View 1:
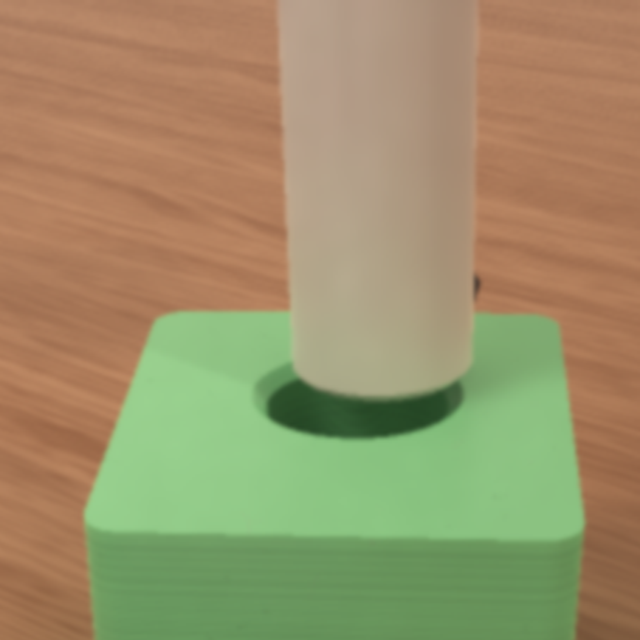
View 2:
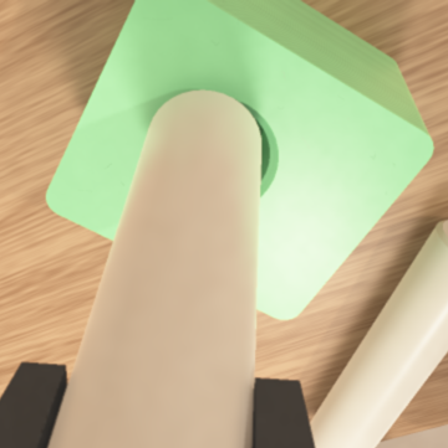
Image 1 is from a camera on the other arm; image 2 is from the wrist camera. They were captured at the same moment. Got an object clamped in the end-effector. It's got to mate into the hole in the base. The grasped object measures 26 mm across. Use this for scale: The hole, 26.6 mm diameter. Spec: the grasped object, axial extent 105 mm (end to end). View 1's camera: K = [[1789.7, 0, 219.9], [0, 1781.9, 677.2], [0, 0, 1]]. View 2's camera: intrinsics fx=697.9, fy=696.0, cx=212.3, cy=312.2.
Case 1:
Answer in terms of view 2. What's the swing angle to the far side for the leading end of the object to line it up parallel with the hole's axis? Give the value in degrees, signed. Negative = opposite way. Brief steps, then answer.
If it were straight, the object would be seen about 25° from end-on
It's seen about 27° from end-on
Its back end leans 27 - 25 = 2° to the far side, so its leading end points to the near side
=> 2
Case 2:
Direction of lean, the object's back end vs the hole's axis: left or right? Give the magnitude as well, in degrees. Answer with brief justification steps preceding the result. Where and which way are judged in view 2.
Leading end at (204, 142)
50 mm back along its center line: (182, 272)
If it were straight, that would be at (188, 268)
The difference has a component of 5.2 px left
At about 5.77 px/mm, that's 5.2 / 5.77 = 0.9 mm
Its back end leans asin(0.9 / 50) = 1° that way, so its leading end points right
=> 1° left
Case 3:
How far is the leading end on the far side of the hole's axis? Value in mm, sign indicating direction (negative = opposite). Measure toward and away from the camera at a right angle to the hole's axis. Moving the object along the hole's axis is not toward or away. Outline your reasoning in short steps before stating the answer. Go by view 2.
View 2: leading end at (204, 142), hole at (213, 158)
View 1: leading end at (382, 368), hole at (357, 393)
Let g be the gap along the axis, d the offset away from view 2's camera, and s the offset to the right in view 2
s ≈ -2.5 mm
In view 2 it looks -3.4 mm out along the axis: 0.44 g + 0.9 d + 0.01 s = -3.4
In view 1 it looks 3.5 mm out along the axis: 0.91 g - 0.14 d - 0.38 s = 3.5
Solving: g = 2.1 mm, d = -4.8 mm
=> -4.8
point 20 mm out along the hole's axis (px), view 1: (358, 260)
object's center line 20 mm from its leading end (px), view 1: (380, 235)
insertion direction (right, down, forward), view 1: [0.04, 0.84, 0.55]
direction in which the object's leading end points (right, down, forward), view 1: [0.06, 0.84, 0.54]
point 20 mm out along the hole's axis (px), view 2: (209, 201)
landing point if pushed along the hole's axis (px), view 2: (205, 138)
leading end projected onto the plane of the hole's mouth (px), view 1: (381, 382)
